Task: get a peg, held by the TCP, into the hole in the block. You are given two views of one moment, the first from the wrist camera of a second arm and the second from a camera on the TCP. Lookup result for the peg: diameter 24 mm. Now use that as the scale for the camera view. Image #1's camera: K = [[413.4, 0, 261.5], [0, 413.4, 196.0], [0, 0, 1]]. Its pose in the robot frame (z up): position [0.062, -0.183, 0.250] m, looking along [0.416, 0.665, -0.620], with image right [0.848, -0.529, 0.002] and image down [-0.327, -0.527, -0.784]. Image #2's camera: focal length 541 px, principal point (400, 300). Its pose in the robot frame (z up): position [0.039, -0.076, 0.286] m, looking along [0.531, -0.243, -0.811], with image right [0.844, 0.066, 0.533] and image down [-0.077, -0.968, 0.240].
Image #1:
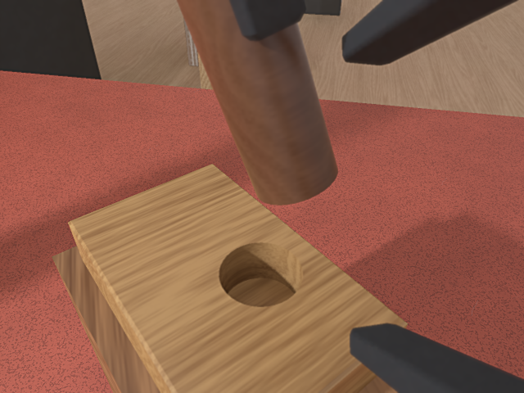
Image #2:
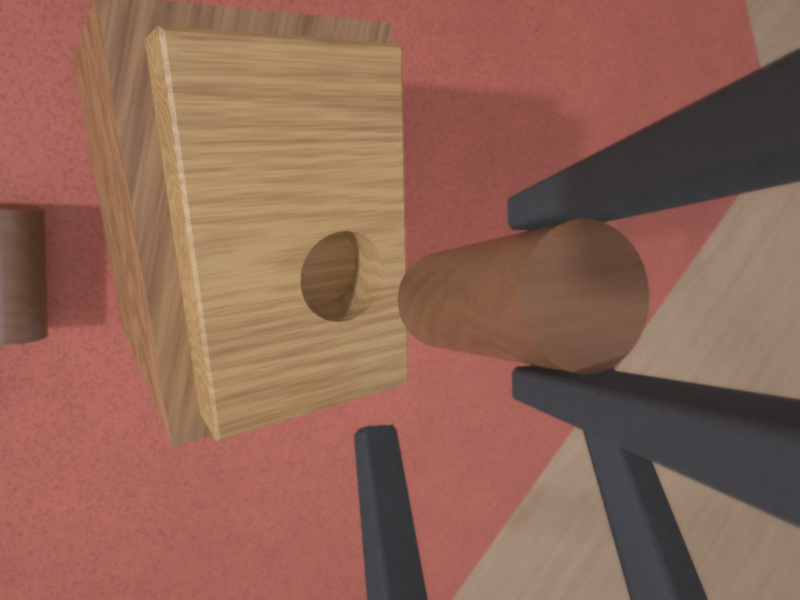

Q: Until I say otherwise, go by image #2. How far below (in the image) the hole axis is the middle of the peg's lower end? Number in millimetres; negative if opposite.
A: -4.8
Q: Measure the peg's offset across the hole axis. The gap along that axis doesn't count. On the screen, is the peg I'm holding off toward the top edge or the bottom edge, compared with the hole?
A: top
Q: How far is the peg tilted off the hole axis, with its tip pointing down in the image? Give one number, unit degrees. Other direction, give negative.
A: 9
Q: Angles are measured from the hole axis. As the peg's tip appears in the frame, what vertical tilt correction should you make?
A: Tip tilted up
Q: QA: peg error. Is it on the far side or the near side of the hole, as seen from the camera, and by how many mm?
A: Far side, 10.8 mm
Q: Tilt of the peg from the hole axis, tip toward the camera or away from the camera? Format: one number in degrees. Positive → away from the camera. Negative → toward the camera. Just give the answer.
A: 18
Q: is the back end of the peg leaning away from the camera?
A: no
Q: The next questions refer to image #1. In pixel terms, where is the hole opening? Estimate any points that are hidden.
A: (260, 272)
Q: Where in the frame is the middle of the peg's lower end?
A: (296, 179)
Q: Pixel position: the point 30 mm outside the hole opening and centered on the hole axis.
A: (260, 198)
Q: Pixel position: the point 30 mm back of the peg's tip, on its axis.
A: (261, 78)
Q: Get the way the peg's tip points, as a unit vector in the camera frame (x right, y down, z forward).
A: [0.32, 0.80, 0.50]
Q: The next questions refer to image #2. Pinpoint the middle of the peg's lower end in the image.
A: (442, 300)
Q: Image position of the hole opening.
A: (343, 277)
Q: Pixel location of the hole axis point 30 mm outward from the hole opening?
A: (399, 302)
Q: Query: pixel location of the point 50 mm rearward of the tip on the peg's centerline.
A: (566, 296)
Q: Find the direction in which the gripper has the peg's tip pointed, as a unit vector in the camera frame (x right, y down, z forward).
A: [-0.33, 0.01, 0.94]
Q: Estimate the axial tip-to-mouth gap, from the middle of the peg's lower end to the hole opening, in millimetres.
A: 31.7 mm
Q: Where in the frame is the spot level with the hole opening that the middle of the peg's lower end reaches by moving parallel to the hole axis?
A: (379, 274)
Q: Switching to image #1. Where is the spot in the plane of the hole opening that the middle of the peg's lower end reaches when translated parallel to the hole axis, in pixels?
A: (291, 257)
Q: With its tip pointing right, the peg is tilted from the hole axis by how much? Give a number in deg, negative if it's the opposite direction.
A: 19
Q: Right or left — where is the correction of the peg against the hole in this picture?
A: Left
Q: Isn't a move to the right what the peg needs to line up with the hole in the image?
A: No
